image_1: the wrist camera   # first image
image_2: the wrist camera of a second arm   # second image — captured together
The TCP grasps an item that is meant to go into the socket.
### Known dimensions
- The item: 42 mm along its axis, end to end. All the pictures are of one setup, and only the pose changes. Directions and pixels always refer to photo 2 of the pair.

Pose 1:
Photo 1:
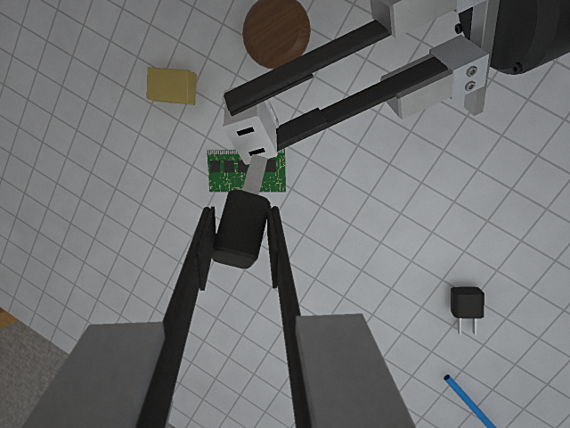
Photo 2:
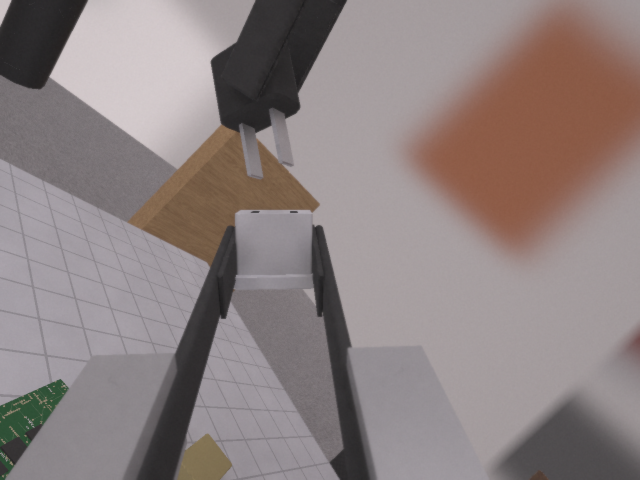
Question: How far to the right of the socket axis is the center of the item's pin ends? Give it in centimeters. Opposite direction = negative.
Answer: -0.10

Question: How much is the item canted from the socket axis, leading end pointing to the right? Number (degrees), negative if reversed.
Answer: 9

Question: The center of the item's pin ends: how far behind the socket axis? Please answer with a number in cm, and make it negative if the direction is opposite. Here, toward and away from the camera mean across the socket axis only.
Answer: -0.25

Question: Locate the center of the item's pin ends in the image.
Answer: (270, 171)

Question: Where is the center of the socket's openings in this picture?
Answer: (274, 211)

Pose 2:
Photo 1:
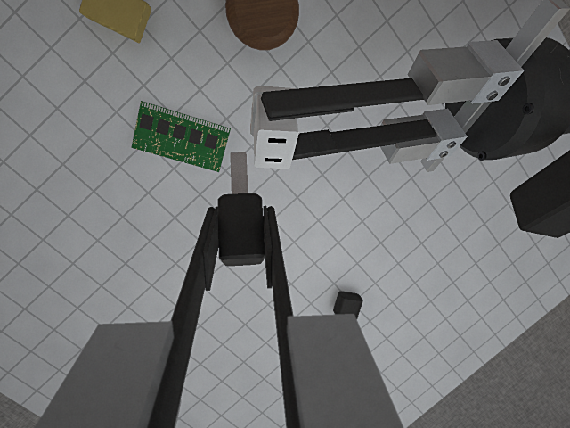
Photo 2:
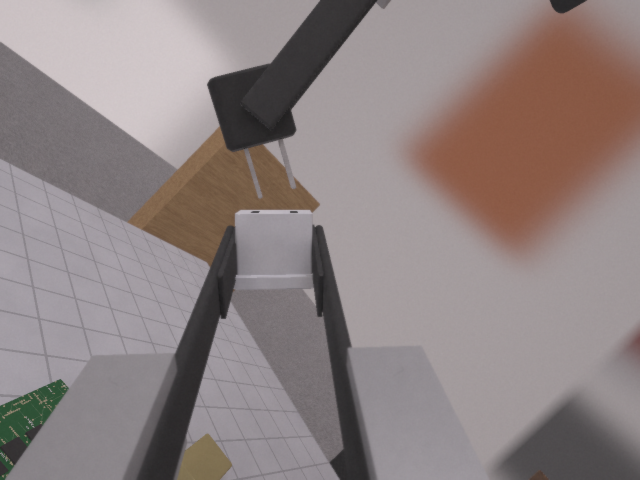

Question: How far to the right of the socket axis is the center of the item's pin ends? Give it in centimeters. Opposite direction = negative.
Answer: 0.10

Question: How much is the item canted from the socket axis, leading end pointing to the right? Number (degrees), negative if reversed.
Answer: 16

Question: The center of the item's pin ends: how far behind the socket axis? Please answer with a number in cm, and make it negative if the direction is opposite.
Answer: 1.54

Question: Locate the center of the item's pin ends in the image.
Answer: (277, 193)

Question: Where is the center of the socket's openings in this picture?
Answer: (274, 211)

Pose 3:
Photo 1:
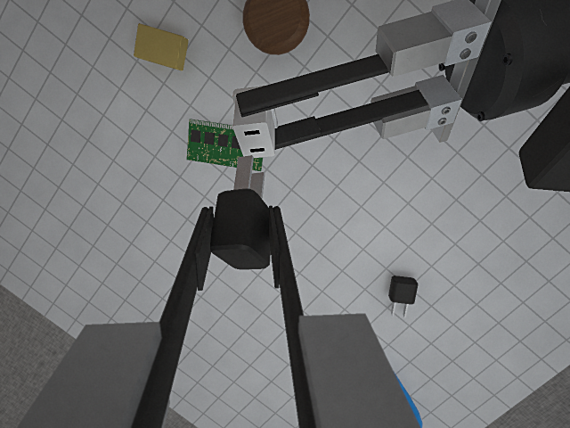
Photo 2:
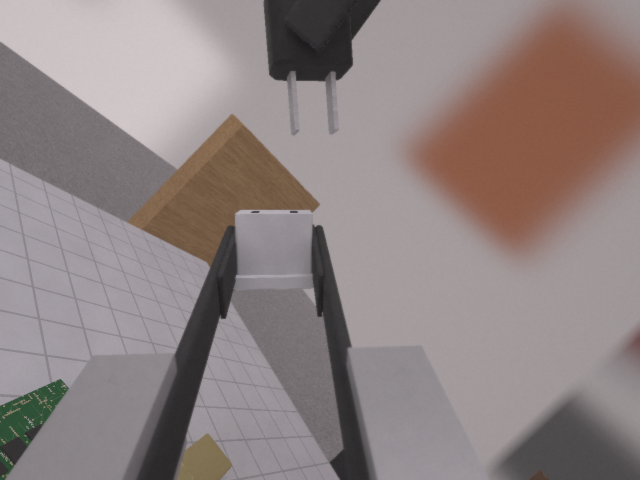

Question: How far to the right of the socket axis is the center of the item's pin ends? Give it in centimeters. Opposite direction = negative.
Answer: 1.32

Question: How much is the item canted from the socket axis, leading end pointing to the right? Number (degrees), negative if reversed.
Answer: 4

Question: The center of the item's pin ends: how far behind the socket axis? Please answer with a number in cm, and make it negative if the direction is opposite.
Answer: -0.24

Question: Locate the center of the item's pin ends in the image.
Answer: (314, 133)

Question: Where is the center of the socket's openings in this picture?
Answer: (274, 211)

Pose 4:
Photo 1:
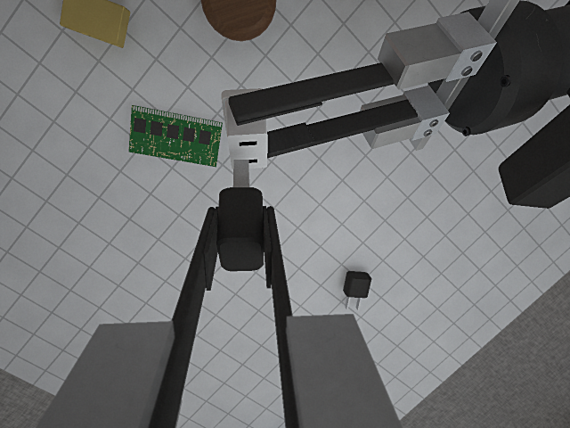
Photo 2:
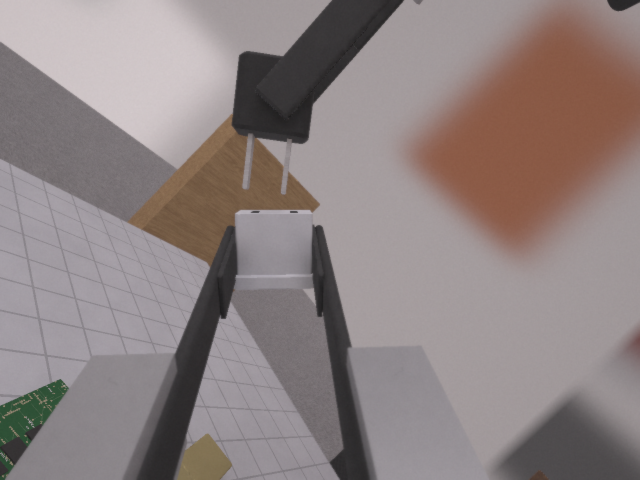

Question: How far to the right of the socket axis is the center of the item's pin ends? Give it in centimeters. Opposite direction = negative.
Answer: -0.33

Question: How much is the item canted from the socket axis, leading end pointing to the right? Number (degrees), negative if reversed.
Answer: -7

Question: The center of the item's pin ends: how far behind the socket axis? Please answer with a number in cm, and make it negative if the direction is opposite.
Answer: 0.36

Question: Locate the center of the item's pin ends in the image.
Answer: (264, 191)

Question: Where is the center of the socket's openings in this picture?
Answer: (274, 211)
